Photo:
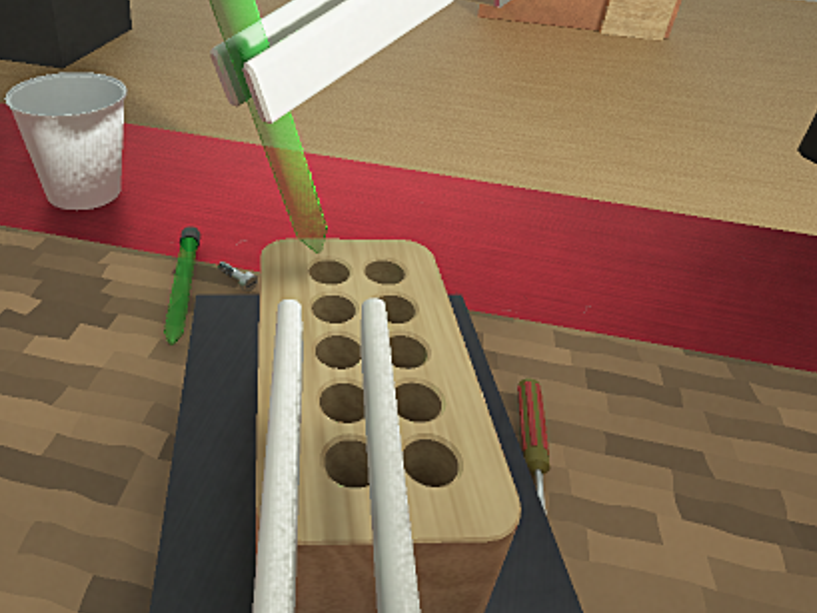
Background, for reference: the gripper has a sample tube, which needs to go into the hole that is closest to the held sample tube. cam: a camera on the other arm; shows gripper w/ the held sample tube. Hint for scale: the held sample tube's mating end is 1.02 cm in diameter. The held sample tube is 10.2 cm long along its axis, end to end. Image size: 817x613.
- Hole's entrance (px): (329, 269)
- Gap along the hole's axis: 9.7 mm
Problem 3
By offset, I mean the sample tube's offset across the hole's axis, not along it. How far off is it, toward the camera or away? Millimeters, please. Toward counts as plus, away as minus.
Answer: +2.9 mm
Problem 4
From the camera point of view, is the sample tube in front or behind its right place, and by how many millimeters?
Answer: In front, 2.9 mm
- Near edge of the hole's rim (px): (328, 282)
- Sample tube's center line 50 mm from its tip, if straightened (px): (327, 106)
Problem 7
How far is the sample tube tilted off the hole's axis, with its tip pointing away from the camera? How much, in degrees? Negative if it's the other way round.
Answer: 10.5
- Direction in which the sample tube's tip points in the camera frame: [0.25, 0.70, 0.66]
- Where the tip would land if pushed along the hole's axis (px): (316, 274)
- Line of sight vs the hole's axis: 53.0°
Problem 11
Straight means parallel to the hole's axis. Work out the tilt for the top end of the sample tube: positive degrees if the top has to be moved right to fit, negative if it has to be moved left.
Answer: +16.2°
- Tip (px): (318, 250)
